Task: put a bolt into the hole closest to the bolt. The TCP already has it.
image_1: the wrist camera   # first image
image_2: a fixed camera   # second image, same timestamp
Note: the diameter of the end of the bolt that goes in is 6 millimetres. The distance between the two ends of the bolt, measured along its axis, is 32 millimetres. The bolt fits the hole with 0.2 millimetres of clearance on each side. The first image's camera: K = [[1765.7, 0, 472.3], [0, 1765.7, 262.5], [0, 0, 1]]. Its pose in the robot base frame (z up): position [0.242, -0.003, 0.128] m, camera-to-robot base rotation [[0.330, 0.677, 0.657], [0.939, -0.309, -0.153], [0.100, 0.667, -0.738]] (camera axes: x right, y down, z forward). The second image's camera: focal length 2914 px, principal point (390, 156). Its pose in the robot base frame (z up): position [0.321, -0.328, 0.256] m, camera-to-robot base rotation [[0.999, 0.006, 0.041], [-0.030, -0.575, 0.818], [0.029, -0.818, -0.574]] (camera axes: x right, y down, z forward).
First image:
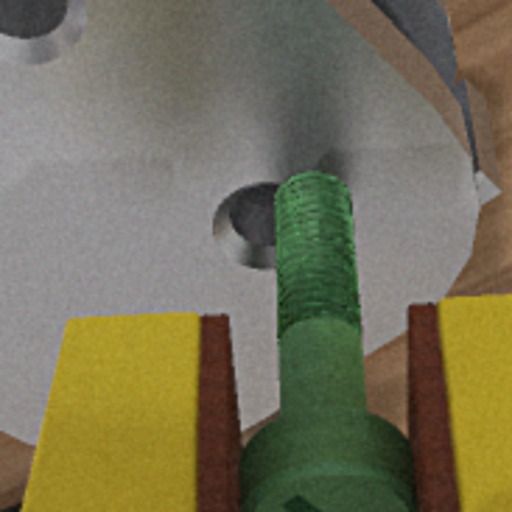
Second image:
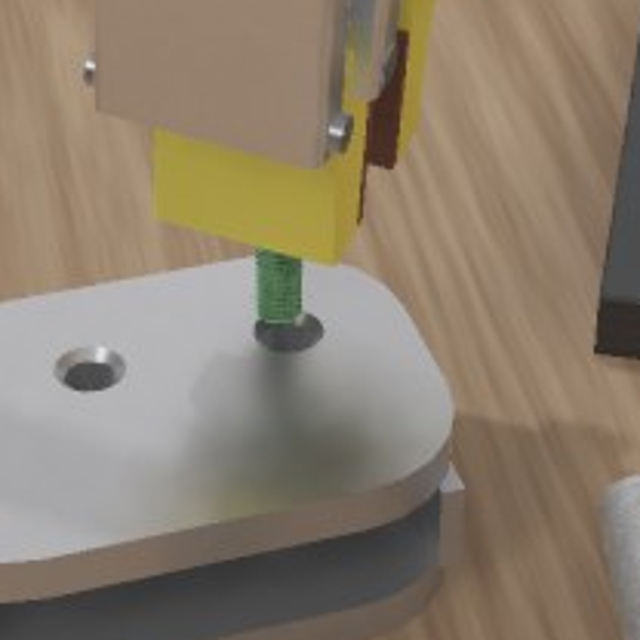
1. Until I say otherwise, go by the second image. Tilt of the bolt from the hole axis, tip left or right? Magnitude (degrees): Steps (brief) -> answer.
Tip at (278, 310)
10 mm back along its center line: (279, 248)
If it were straight, that would be at (279, 248)
The difference has a component of 0.0 px left
At about 7.94 px/mm, that's 0.0 / 7.94 = 0.0 mm
Its back end leans asin(0.0 / 10) = 0° that way
Final answer: 0°

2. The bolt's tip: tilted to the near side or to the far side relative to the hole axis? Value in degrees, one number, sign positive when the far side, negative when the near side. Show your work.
If it were straight, the bolt would be seen about 52° from end-on
It's seen about 52° from end-on
Its back end leans 52 - 52 = 0°
Final answer: 0

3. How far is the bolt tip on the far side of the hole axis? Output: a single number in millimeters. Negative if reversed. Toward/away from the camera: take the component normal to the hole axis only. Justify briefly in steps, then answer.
The second image: tip at (278, 310), hole at (288, 330)
The first image: tip at (313, 200), hole at (271, 226)
Let g be the gap along the axis, d the offset away from the second image's camera, and s the offset to the right in the second image
s ≈ -1.3 mm
In the second image it looks 2.6 mm out along the axis: 0.78 g + 0.62 d = 2.6
In the first image it looks 3.2 mm across the axis (right is positive): 0.93 d + 0.38 s = 3.2
Solving: g = 0.2 mm, d = 4.0 mm
Final answer: 4.0
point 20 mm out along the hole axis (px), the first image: (276, 418)
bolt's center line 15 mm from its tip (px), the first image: (320, 339)
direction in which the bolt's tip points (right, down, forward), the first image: [-0.10, -0.67, 0.74]
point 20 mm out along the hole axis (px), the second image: (290, 203)
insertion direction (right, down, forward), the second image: [-0.03, 0.82, 0.57]
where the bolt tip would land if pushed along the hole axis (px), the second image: (278, 311)
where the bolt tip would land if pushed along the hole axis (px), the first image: (313, 199)
